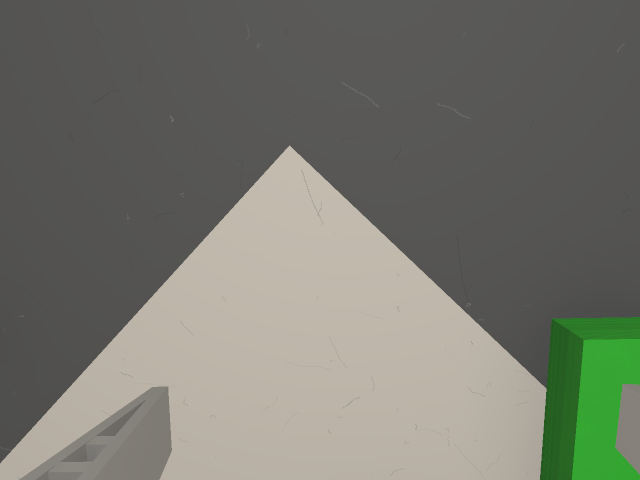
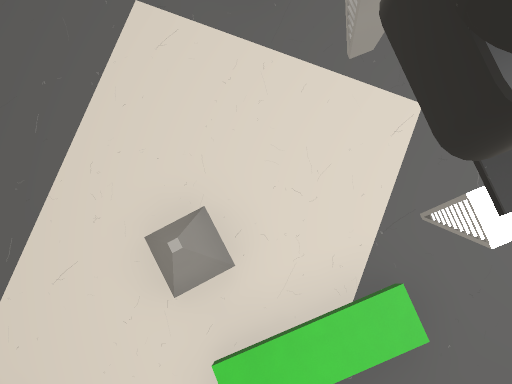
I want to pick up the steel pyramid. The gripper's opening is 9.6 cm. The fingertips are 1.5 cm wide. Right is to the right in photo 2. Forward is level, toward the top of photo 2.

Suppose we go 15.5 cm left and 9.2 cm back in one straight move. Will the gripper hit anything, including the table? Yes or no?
No
